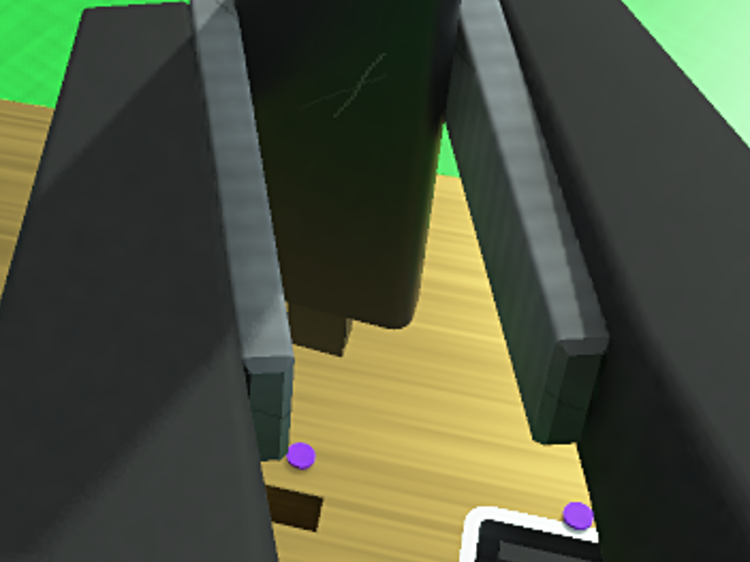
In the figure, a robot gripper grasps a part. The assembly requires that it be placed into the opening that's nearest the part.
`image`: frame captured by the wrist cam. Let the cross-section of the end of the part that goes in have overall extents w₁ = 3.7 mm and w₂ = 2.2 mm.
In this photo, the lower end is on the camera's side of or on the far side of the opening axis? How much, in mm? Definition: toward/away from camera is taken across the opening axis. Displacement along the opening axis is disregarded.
Far side, 1 mm

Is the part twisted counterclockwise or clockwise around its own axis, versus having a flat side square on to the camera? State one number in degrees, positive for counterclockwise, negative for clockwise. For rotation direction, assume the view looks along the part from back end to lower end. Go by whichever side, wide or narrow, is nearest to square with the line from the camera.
-11

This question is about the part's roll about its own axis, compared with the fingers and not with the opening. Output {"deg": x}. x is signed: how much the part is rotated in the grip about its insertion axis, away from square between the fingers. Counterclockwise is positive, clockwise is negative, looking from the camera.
{"deg": -23}

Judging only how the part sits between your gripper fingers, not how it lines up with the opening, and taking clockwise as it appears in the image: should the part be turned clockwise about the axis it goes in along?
No
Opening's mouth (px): [289, 508]
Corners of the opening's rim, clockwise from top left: [264, 485], [322, 498], [315, 531], [256, 518]
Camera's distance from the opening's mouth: 12.7 cm
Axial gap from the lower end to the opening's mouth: 19 mm
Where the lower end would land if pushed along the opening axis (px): [304, 502]
